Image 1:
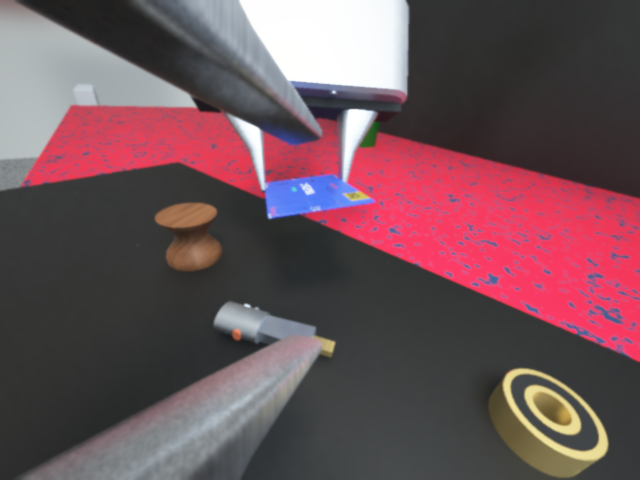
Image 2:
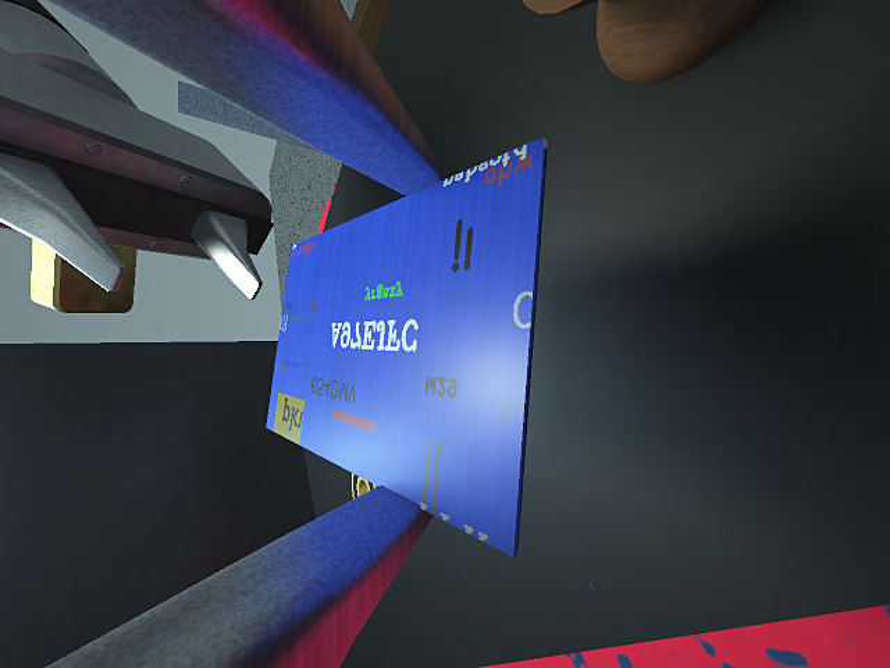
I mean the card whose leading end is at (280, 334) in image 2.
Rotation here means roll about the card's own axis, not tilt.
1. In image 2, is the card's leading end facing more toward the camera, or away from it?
away
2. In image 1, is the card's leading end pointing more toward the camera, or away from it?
toward
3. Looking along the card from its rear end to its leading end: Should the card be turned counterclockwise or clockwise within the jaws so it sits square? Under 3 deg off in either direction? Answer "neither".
counterclockwise
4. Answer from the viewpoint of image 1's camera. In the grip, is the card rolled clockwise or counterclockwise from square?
counterclockwise
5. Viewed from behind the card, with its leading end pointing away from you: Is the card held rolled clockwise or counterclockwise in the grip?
clockwise
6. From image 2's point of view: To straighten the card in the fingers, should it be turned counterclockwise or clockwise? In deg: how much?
8 deg counterclockwise
